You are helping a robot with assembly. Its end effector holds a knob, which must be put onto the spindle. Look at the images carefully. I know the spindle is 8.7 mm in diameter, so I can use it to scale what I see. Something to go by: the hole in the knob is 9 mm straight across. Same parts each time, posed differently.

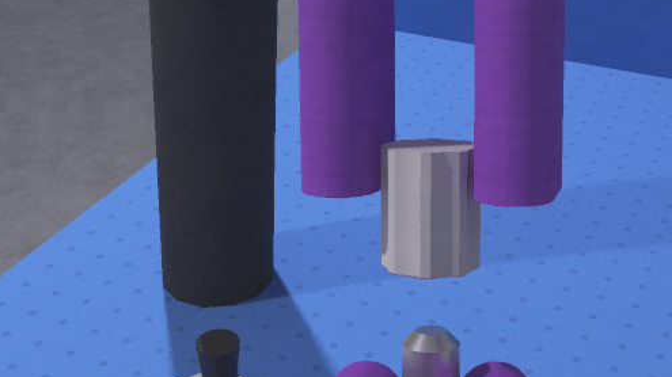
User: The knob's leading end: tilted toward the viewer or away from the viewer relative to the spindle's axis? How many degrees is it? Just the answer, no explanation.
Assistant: 0 deg
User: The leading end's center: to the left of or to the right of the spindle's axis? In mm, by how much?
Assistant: left, 0.1 mm
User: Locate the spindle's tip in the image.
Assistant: [431, 329]
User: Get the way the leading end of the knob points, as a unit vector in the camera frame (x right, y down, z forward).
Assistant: [0.00, 0.99, 0.14]
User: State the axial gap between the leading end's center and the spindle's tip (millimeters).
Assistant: 9.7 mm

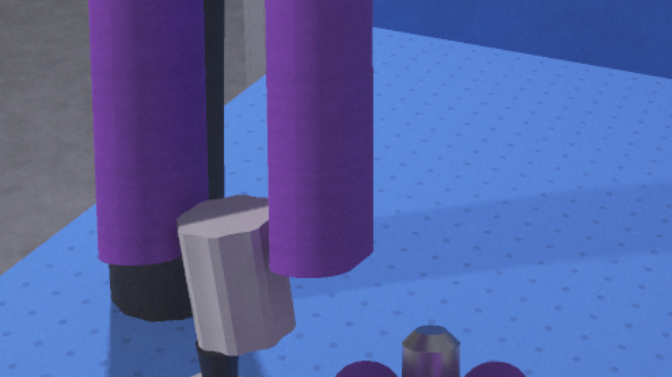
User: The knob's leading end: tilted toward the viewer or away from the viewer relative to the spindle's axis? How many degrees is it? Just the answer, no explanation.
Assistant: away, 11 deg
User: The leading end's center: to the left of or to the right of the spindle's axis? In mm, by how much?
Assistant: left, 27.1 mm
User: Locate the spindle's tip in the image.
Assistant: [431, 329]
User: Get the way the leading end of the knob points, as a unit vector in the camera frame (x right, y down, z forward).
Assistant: [0.09, 0.94, 0.34]
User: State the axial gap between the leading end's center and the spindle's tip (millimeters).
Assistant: 1.7 mm

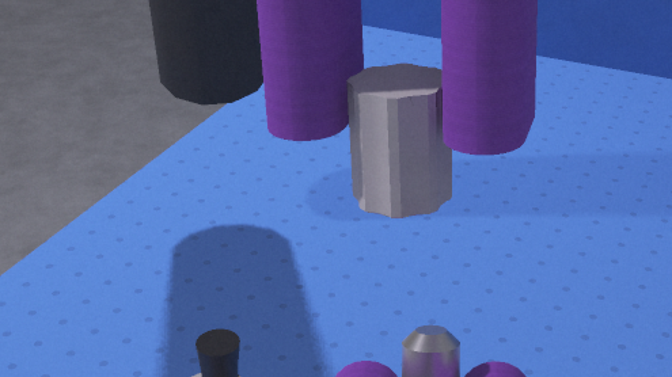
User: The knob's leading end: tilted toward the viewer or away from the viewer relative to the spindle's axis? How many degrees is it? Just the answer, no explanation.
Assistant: away, 15 deg
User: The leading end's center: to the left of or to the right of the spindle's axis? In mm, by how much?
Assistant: left, 4.2 mm
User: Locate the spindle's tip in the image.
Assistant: [431, 329]
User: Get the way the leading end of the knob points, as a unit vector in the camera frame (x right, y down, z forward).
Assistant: [0.03, 0.92, 0.39]
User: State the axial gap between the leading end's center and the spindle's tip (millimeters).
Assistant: 20.2 mm

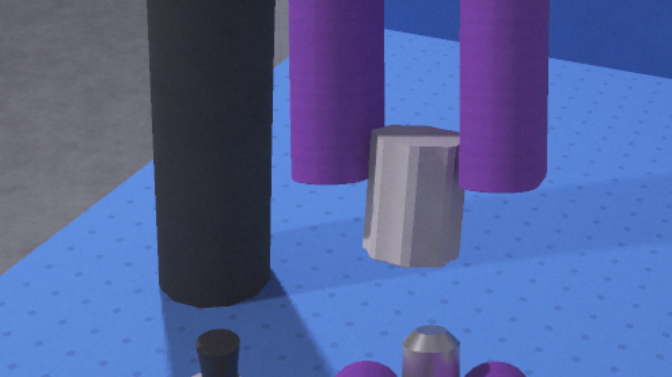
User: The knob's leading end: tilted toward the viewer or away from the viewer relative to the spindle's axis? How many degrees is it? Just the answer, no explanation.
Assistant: away, 5 deg
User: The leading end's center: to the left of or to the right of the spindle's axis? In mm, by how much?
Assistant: left, 3.1 mm
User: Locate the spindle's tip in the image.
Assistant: [431, 329]
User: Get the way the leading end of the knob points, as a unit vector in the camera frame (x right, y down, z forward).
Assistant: [-0.08, 0.97, 0.22]
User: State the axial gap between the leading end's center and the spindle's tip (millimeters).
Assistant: 11.1 mm

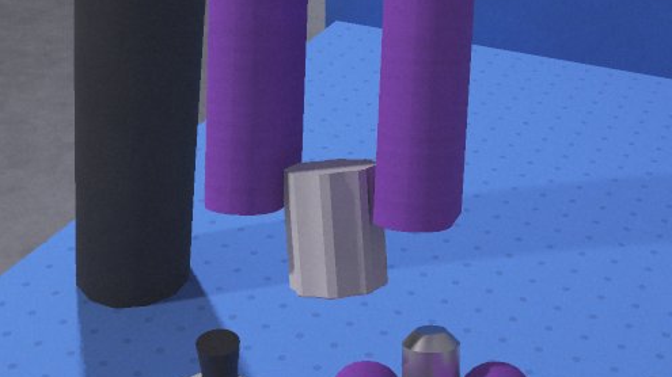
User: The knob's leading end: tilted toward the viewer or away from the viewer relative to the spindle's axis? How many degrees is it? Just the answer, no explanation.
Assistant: toward, 1 deg
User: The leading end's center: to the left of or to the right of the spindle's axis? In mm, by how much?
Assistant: left, 13.6 mm
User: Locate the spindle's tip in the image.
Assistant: [431, 329]
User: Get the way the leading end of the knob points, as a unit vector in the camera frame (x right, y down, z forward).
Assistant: [0.06, 0.99, 0.12]
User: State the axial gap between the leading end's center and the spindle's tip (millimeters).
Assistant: 6.5 mm
